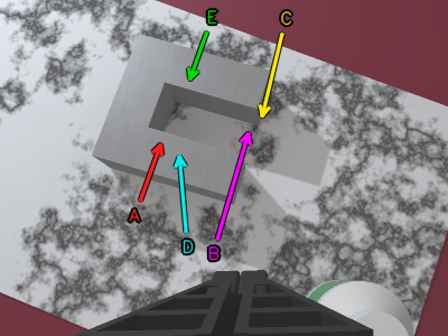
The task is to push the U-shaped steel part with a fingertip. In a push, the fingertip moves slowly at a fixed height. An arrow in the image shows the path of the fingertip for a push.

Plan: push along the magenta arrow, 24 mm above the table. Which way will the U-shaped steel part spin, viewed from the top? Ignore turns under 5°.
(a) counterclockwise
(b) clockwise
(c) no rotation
a
